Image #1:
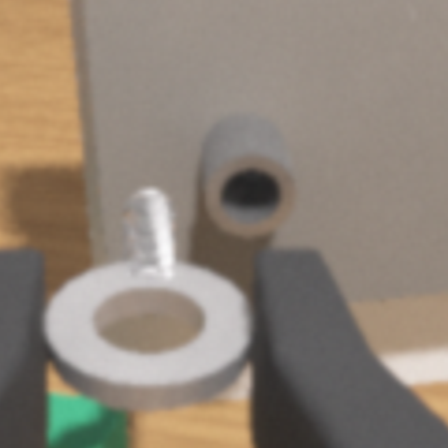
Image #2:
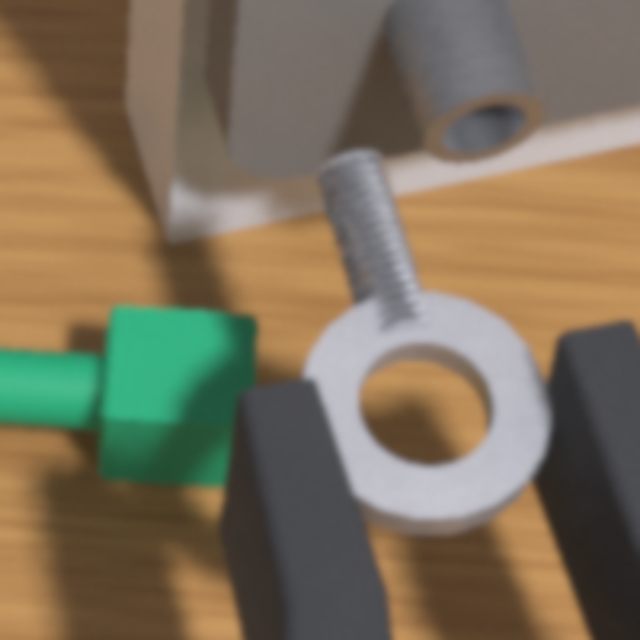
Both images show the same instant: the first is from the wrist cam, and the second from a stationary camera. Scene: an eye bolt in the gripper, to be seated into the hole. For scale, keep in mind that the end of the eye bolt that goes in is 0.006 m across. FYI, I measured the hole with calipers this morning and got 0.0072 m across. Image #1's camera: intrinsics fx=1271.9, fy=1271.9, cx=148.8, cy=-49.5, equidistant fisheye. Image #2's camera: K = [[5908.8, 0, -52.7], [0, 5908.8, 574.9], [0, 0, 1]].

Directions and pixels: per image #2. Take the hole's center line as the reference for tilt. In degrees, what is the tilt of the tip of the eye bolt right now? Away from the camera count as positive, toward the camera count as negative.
-5.0°
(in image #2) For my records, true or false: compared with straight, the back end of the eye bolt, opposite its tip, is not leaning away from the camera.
False
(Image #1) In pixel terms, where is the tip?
(149, 211)
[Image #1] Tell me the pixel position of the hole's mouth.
(250, 196)
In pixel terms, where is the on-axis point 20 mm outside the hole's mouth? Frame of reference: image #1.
(265, 283)
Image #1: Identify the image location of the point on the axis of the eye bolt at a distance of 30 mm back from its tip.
(149, 377)
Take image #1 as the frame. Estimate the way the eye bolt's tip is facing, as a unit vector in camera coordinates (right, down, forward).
[0.00, -0.35, 0.94]
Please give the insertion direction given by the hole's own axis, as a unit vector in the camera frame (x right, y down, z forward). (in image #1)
[0.00, -0.26, 0.96]
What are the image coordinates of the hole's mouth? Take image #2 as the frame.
(484, 128)
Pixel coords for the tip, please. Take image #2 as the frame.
(349, 166)
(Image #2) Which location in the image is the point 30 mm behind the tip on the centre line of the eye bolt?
(444, 489)
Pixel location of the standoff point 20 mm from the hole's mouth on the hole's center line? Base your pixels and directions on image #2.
(553, 330)
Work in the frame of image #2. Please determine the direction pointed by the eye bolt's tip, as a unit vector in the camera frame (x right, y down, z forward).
[-0.23, -0.90, 0.37]
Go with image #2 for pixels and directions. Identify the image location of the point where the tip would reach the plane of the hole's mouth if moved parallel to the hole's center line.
(347, 162)
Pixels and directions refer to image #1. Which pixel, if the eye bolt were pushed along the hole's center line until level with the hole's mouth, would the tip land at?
(149, 209)
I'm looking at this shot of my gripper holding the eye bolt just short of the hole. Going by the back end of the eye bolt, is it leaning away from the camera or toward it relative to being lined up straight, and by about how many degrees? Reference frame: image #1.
Away from the camera, 5.2°
